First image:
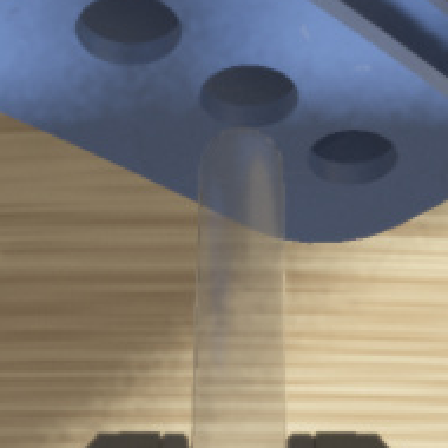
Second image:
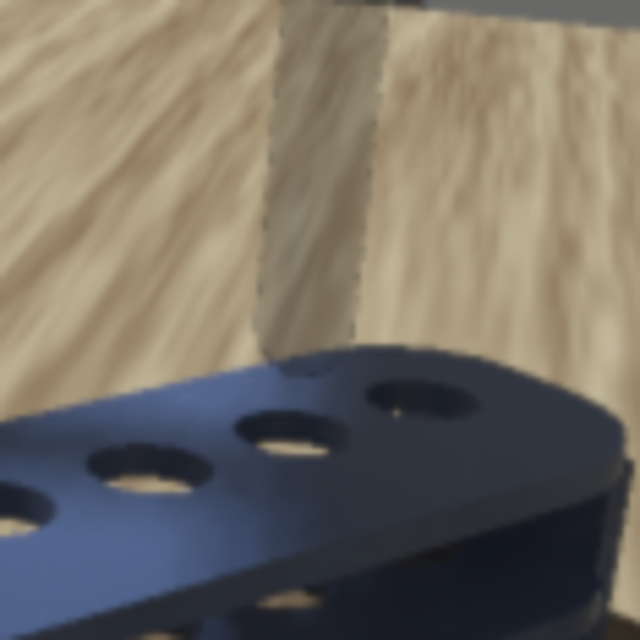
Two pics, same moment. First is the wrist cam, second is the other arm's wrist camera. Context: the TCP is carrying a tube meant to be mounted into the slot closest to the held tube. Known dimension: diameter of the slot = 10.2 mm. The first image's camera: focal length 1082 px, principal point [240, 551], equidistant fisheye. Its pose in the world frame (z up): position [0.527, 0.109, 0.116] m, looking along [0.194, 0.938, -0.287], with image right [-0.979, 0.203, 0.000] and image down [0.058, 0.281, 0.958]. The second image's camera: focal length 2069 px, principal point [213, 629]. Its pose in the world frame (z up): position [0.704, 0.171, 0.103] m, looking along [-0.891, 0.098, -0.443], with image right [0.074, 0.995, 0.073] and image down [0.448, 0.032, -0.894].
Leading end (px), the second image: [300, 374]
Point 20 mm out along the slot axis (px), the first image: [249, 258]
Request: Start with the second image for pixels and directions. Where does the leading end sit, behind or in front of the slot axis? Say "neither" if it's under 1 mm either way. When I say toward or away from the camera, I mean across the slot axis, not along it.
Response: neither
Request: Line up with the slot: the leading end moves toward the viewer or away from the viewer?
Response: Away
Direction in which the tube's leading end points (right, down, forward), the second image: [-0.07, 0.89, 0.45]
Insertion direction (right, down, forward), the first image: [0.00, -0.96, 0.29]
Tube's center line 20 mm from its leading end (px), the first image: [240, 308]
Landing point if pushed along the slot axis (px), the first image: [241, 98]
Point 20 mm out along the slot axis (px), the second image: [316, 194]
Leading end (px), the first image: [241, 137]
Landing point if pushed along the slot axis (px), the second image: [294, 435]
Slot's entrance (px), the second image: [293, 431]
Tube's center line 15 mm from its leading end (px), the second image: [317, 194]
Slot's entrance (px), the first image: [249, 97]
